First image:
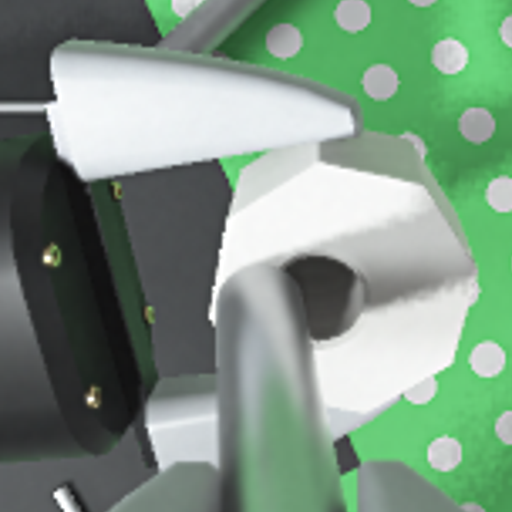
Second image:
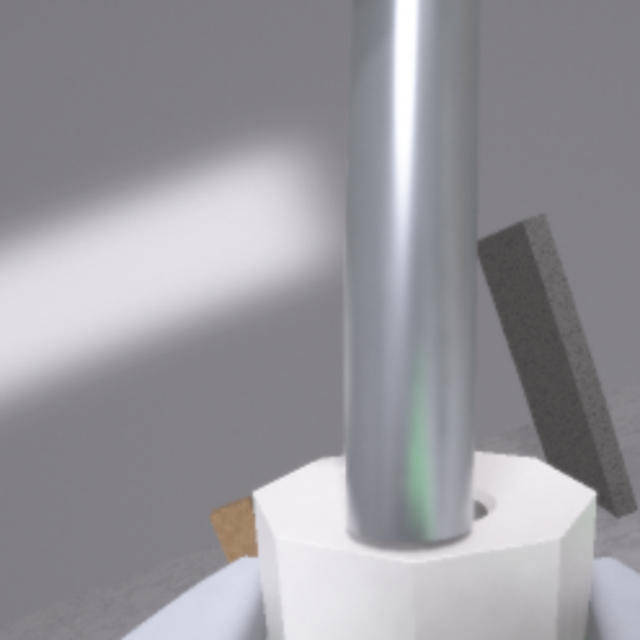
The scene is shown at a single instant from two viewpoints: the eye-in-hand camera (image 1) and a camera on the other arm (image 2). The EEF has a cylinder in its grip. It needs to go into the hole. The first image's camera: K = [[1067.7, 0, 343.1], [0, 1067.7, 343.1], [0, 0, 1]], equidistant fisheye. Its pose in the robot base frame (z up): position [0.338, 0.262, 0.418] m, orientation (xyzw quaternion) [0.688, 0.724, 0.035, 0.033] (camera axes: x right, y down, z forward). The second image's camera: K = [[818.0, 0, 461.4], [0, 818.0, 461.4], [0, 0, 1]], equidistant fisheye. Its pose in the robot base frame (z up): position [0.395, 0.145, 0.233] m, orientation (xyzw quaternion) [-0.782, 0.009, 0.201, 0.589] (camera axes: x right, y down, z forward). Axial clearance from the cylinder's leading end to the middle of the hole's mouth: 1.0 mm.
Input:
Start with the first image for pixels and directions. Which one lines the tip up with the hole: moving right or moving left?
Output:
right

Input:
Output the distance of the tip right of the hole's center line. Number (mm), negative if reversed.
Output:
-11.8

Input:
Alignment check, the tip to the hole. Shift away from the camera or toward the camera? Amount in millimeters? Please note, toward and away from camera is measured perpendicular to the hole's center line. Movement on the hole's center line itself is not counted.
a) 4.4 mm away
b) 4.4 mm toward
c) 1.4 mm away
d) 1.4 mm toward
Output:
d

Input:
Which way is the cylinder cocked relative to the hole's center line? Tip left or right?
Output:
left

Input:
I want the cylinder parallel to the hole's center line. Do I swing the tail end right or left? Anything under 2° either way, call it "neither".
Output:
left

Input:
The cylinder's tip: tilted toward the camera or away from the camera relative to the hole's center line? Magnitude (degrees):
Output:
1° away
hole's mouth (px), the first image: (317, 301)
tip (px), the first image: (259, 305)
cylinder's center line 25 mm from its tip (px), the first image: (265, 357)
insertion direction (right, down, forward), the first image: [-0.02, -0.42, 0.91]
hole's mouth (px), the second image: (426, 503)
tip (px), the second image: (409, 523)
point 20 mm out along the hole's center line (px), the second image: (424, 374)
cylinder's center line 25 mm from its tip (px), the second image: (410, 344)
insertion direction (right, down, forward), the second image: [0.00, 0.96, 0.28]
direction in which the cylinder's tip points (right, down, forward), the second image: [-0.01, 0.98, 0.19]
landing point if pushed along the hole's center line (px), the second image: (409, 530)
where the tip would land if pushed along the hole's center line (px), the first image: (259, 303)
